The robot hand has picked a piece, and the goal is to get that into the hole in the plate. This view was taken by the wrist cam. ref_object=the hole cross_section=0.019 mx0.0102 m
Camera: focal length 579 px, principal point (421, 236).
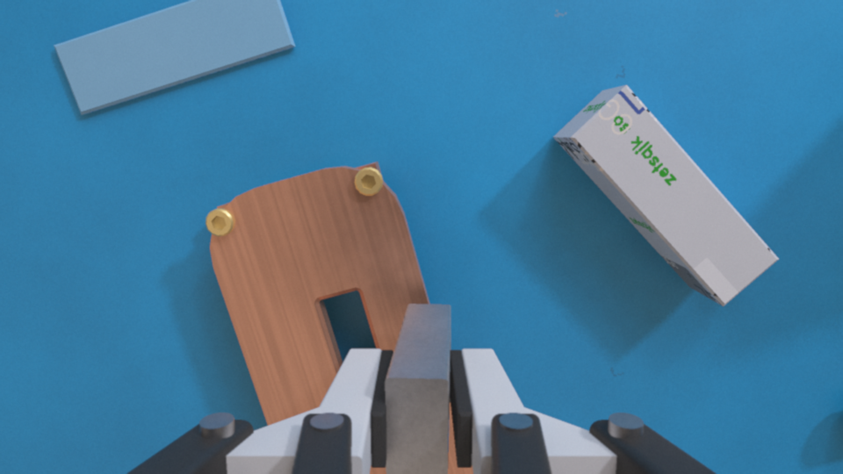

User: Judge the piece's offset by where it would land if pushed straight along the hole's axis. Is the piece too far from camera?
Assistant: No
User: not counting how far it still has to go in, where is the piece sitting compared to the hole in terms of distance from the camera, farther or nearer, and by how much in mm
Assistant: nearer, 3.7 mm
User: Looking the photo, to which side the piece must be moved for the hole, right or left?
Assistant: Left
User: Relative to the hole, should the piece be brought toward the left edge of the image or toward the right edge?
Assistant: It should be brought toward the left edge.
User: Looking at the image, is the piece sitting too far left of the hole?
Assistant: No
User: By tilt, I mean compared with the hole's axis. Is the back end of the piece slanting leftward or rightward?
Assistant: It slants leftward.
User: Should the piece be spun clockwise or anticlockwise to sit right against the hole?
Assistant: anticlockwise
